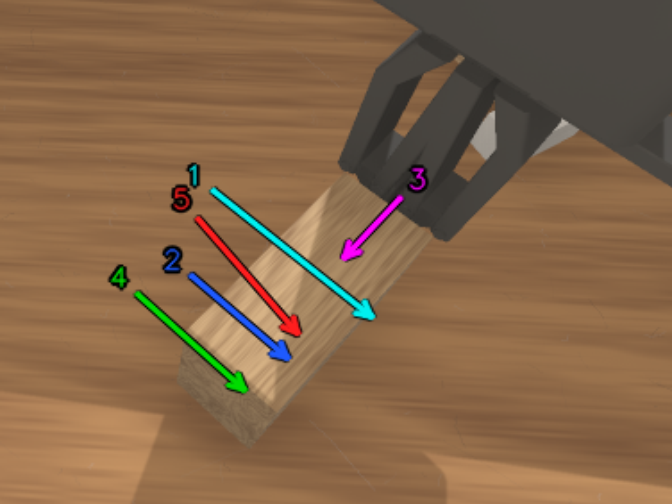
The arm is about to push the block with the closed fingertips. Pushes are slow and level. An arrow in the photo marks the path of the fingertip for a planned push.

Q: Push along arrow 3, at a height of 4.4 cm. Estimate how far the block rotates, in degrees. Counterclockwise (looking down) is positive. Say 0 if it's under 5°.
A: 0
